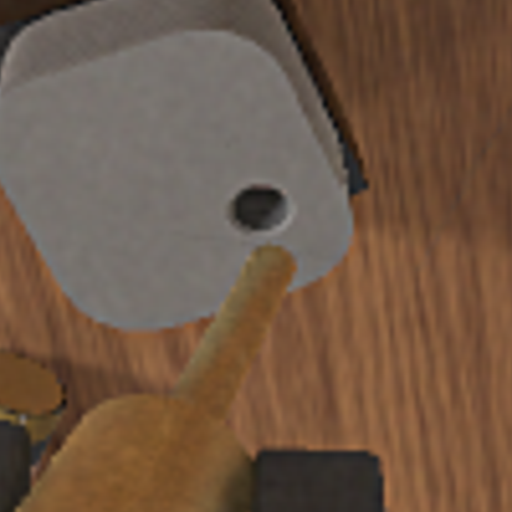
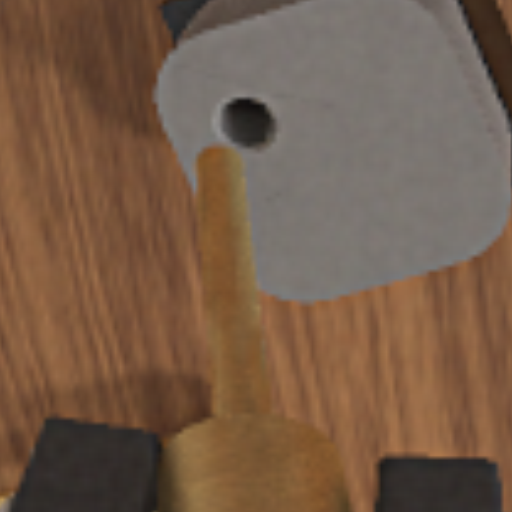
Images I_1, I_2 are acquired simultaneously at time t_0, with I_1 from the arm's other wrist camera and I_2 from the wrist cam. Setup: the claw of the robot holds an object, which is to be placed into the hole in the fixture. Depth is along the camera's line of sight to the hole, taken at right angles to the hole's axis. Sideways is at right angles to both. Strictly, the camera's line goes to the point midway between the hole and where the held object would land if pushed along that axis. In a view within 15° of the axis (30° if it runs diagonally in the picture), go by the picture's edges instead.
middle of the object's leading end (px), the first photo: (272, 265)
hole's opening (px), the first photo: (260, 211)
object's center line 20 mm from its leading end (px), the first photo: (228, 348)
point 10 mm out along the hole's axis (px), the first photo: (264, 262)
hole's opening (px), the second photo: (245, 124)
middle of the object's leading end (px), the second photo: (219, 163)
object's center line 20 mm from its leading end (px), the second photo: (230, 289)
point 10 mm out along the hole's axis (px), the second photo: (227, 161)
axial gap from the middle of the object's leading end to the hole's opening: 1.1 cm
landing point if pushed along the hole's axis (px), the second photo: (238, 124)
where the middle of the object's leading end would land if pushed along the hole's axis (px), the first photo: (267, 210)
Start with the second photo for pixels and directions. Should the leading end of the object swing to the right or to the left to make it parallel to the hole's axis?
right
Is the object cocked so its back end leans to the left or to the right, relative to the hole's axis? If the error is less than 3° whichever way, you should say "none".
right
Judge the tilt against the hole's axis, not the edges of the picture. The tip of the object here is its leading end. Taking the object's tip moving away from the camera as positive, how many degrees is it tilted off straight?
-5°
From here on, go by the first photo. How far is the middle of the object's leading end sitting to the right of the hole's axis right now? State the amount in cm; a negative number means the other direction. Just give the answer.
0.1
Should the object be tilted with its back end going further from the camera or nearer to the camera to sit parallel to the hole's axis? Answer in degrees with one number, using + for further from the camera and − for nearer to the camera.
13
